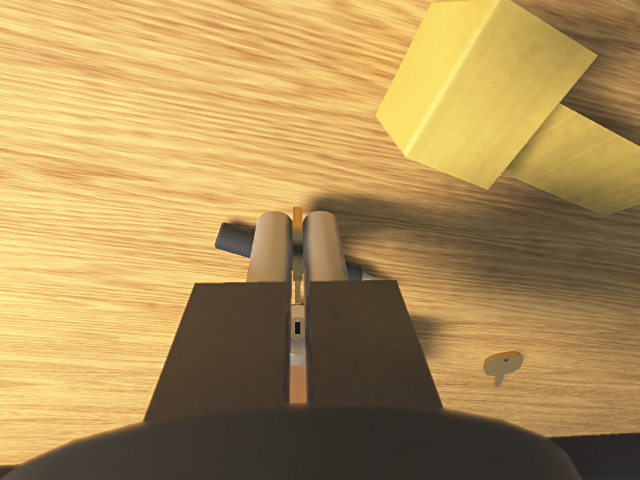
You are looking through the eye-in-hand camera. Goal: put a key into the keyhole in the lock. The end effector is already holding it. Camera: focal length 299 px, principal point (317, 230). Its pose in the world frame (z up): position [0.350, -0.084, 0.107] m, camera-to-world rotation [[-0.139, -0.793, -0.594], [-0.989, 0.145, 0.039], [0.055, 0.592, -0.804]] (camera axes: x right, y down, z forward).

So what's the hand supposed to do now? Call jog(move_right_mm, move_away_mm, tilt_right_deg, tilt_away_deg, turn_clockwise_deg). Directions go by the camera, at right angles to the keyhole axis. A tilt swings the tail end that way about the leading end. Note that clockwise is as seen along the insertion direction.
jog(-0.1, 0.1, 0, 0, 0)

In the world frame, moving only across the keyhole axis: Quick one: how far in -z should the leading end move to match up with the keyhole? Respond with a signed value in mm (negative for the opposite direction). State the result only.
0

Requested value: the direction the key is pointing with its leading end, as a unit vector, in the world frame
[-0.98, 0.18, 0.00]

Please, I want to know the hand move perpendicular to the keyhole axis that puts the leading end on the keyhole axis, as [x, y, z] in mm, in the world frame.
[0.0, 0.1, -0.1]

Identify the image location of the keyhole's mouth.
(297, 327)

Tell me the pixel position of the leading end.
(297, 302)

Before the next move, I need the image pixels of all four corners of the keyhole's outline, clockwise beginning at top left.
(295, 322), (300, 322), (300, 333), (294, 334)

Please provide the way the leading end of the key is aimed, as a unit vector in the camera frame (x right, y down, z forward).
[-0.04, 0.81, 0.59]

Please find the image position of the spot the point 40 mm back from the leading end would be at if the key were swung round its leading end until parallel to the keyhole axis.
(297, 226)
